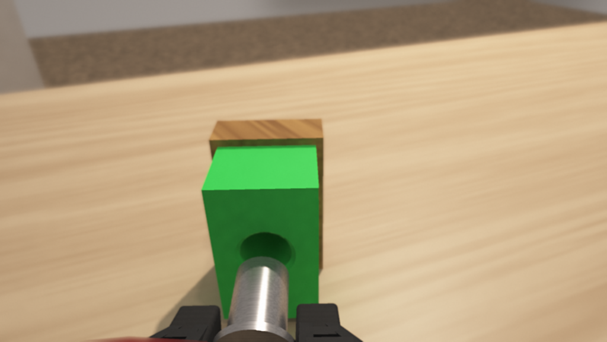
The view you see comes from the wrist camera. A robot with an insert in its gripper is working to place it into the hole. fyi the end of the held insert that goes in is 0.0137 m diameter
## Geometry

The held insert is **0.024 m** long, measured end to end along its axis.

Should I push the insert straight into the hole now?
Yes. It's lined up and straight, so guide it straight in.

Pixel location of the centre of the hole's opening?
(265, 255)

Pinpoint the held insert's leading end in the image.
(262, 276)

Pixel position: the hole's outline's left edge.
(239, 253)

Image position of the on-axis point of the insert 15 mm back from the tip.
(257, 324)

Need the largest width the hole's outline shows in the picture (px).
53 px

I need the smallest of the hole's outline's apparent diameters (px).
39 px

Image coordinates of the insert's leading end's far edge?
(260, 294)

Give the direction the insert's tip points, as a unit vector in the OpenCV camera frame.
[0.00, -0.51, 0.86]

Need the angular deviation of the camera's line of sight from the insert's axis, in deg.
45°

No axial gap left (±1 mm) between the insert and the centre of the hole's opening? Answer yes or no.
No

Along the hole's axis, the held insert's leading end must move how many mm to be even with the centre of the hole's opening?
7.8 mm

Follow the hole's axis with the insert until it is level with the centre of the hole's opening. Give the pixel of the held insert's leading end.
(265, 255)
